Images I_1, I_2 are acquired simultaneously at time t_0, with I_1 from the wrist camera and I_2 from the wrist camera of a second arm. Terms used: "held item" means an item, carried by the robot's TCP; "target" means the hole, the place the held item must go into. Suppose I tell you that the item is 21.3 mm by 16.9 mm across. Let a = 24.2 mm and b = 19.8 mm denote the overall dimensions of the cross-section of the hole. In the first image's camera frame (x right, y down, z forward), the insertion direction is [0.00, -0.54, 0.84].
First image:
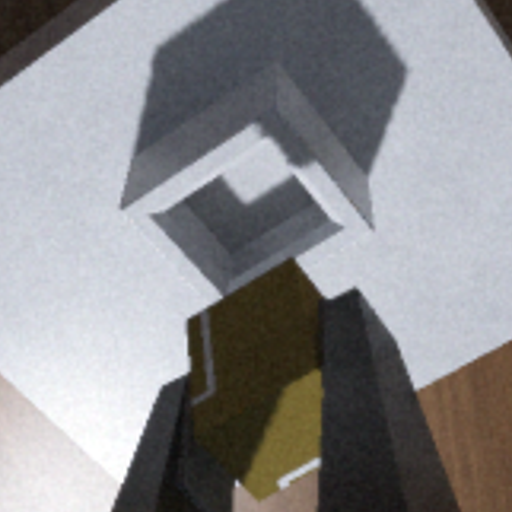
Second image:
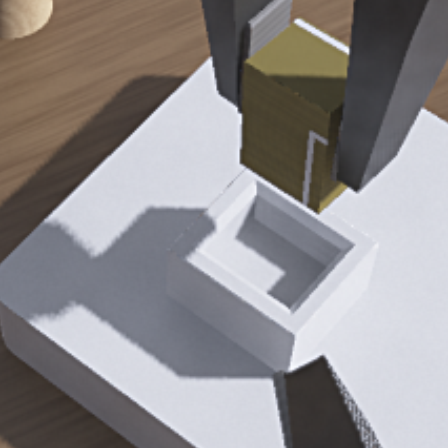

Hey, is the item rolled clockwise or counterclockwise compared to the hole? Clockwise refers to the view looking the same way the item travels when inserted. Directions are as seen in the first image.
Clockwise

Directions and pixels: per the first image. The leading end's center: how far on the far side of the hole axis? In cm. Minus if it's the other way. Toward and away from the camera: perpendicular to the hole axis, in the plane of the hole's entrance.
+0.6

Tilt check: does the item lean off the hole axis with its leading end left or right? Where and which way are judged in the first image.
Left

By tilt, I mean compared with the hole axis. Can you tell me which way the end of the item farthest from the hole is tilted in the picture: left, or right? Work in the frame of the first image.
Right
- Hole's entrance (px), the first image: (247, 220)
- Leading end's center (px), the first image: (265, 320)
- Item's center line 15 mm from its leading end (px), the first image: (275, 376)
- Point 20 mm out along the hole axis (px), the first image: (244, 281)
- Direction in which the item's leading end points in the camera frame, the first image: [-0.12, -0.54, 0.83]
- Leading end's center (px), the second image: (304, 166)
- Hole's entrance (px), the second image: (273, 245)
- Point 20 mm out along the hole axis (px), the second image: (280, 194)
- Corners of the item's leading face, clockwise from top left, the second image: (239, 164), (290, 120), (369, 169), (318, 215)
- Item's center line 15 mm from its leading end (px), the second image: (309, 116)
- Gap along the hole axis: 2.3 cm
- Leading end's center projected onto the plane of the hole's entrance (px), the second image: (294, 226)
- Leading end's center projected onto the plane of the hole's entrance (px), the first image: (267, 248)

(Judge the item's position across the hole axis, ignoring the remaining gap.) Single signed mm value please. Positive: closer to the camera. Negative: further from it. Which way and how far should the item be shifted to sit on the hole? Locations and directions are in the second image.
6

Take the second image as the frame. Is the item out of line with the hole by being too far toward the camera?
No
